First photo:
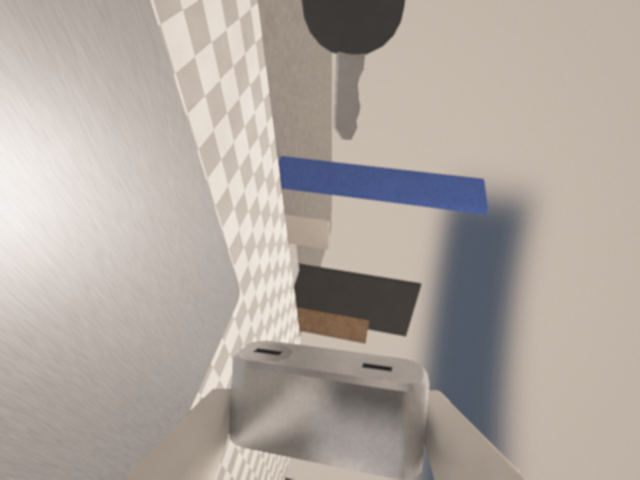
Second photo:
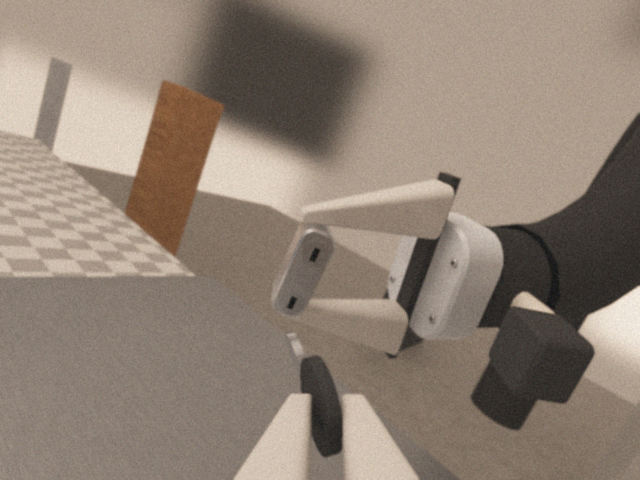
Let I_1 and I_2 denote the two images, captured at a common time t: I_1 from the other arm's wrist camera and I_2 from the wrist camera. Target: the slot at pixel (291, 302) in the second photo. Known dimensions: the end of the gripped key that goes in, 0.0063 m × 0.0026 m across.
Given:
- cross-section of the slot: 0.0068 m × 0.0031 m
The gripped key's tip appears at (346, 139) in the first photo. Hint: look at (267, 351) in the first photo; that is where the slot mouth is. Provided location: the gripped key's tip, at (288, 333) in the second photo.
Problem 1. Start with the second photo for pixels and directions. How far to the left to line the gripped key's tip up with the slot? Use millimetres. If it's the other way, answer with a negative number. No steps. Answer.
-1.5

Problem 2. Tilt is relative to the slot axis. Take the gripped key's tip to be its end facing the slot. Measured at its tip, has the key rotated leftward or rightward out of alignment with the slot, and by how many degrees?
Leftward, 15°

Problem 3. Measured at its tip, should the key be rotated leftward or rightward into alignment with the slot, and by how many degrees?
Rightward, 15°

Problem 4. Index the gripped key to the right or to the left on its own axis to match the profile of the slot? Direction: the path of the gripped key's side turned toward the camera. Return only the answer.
right

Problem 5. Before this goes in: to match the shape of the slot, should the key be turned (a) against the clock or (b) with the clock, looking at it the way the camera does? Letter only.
b

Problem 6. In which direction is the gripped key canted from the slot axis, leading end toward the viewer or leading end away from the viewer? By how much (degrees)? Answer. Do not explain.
toward, 4°

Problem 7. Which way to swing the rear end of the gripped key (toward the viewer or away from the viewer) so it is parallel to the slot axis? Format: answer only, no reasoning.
toward

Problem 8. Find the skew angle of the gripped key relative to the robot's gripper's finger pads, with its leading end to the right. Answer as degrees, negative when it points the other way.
-20

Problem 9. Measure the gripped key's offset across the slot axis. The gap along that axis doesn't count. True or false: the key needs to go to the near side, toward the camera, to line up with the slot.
False

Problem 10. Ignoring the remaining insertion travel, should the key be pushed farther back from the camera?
Yes.

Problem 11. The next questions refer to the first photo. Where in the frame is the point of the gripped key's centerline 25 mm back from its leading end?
(352, 26)

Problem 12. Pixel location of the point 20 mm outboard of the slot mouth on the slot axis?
(271, 271)

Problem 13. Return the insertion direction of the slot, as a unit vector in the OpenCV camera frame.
[-0.06, 1.00, 0.06]

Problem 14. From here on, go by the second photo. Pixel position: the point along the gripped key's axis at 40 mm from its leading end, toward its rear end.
(332, 434)

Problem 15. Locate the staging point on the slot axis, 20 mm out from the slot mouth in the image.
(292, 325)

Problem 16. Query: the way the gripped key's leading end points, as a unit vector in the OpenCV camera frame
[-0.33, -0.37, 0.87]

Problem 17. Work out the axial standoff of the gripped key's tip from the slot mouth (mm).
53.5 mm

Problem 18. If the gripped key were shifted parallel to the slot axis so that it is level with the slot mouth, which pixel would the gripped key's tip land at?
(288, 270)

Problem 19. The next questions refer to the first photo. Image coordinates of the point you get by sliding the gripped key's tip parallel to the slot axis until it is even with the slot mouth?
(333, 348)
